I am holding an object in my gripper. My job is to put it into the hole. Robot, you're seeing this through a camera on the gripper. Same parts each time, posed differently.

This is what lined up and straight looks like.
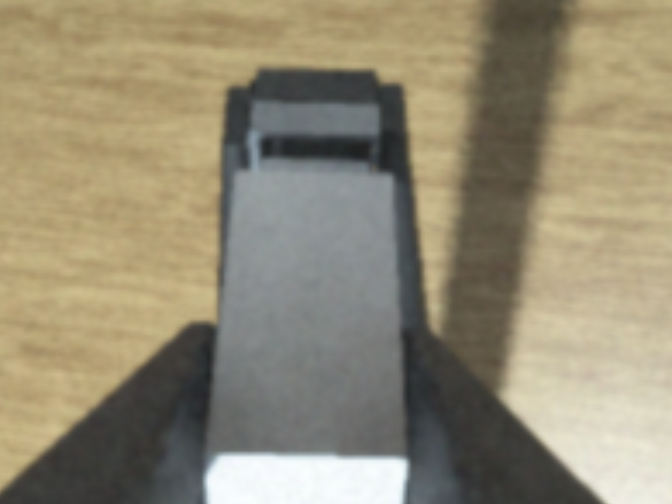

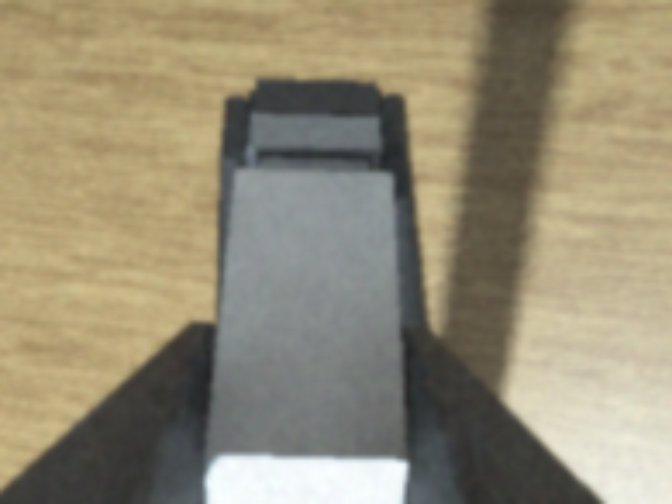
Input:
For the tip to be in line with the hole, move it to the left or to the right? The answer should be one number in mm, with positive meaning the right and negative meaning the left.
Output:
0.0
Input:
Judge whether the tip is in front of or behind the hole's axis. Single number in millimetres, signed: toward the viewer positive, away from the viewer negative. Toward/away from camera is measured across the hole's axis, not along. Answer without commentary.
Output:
0.0
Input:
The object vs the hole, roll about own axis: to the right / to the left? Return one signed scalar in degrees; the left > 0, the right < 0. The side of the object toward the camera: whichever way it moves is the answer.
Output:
0.0
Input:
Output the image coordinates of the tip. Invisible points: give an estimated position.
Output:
(313, 188)

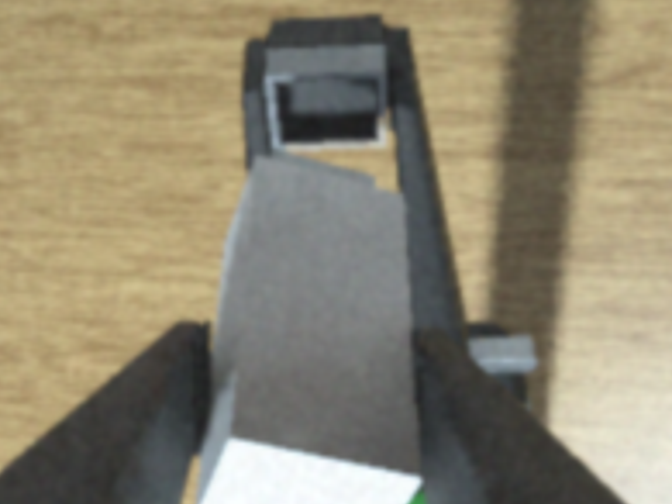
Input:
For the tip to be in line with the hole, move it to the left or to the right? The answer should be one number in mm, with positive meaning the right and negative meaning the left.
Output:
2.6
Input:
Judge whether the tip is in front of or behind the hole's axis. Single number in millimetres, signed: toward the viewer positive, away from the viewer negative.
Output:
1.4
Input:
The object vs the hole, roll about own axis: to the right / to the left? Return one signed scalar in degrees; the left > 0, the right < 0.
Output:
-21.0
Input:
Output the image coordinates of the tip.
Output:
(312, 189)

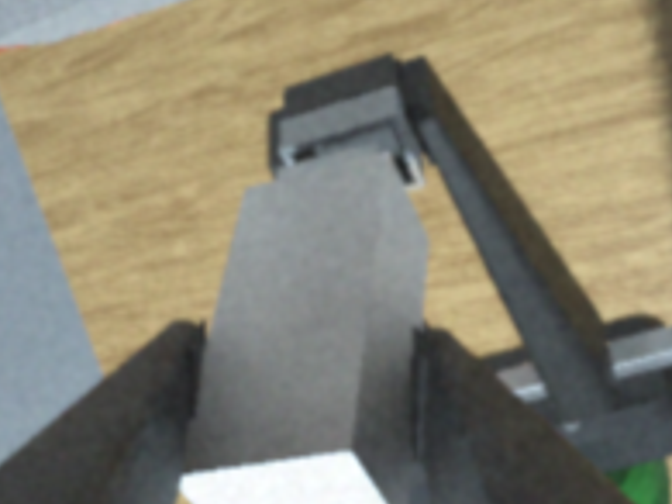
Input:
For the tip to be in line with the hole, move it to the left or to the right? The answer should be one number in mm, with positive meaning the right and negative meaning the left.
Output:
2.0
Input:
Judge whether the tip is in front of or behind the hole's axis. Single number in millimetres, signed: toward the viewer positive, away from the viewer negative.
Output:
6.2
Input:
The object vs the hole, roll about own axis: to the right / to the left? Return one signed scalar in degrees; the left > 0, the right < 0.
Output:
1.8
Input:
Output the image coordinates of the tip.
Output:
(343, 182)

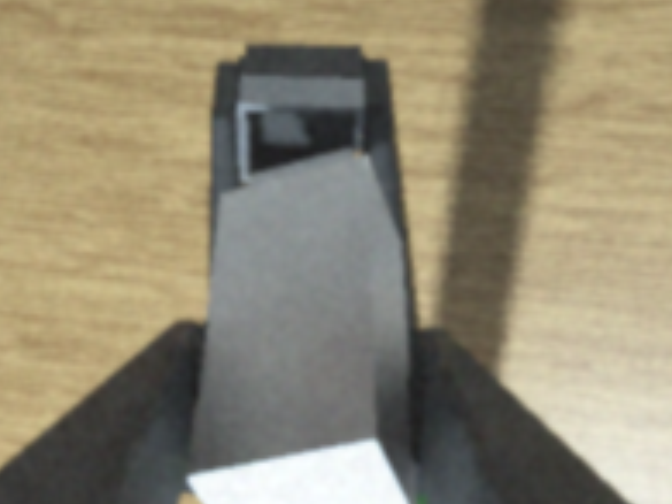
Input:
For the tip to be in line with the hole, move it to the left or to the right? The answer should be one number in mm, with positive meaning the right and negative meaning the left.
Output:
-3.0
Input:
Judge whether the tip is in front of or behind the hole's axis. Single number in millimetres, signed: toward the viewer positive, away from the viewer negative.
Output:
0.0
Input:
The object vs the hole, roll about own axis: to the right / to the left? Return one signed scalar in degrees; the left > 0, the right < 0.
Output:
20.3
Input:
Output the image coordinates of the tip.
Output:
(313, 189)

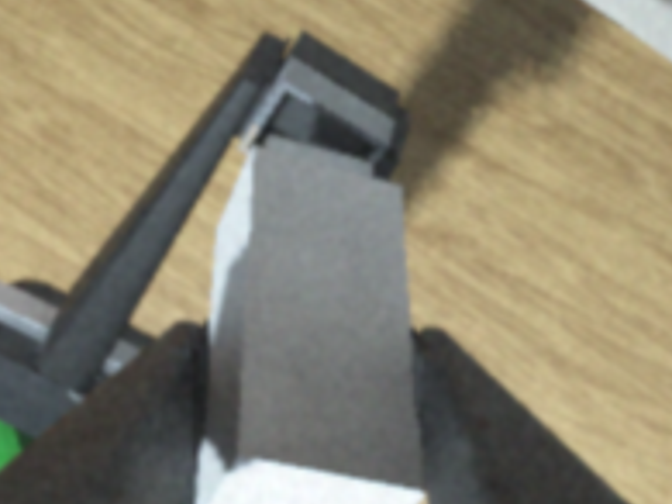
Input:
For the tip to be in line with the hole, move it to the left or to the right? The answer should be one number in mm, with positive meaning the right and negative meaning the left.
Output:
-0.7
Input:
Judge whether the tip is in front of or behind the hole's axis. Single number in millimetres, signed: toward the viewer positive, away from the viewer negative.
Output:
2.8
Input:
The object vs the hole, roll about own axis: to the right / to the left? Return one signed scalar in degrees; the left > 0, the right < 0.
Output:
9.6
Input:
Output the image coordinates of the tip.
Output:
(307, 175)

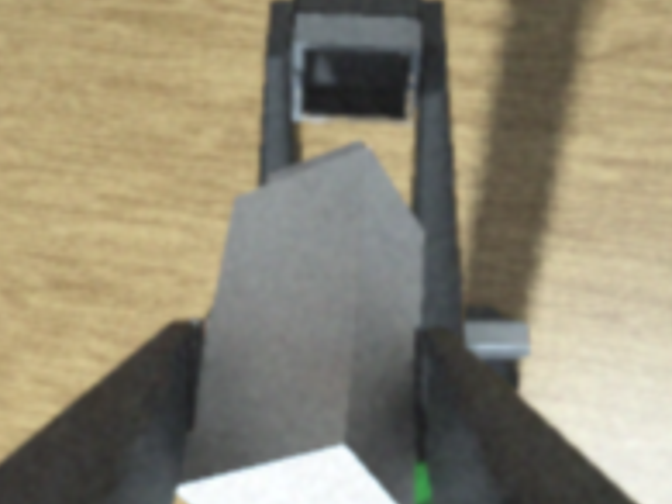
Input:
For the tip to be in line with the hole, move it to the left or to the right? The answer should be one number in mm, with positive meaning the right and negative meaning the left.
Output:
3.6
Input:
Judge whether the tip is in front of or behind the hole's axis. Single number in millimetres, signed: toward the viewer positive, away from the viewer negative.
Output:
-5.8
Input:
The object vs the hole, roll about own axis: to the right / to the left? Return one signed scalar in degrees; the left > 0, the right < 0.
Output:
30.4
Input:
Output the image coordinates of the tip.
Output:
(333, 182)

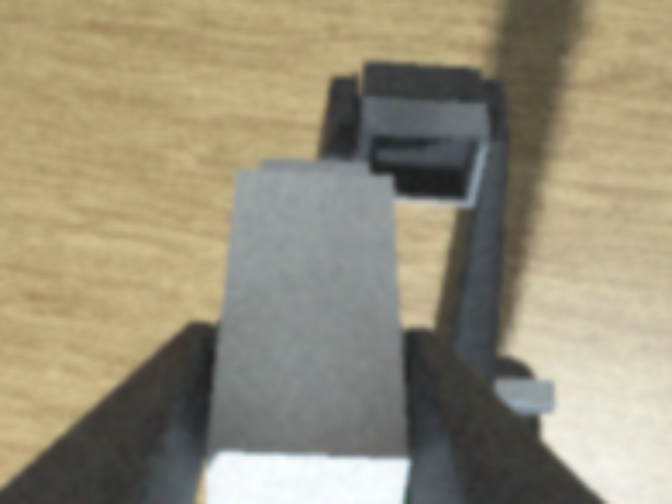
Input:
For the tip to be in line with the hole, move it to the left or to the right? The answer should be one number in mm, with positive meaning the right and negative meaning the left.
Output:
21.4
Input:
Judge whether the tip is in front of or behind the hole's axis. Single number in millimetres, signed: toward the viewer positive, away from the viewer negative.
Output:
4.6
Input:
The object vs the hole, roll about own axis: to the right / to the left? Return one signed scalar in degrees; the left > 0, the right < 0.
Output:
1.2
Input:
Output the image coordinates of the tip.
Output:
(313, 189)
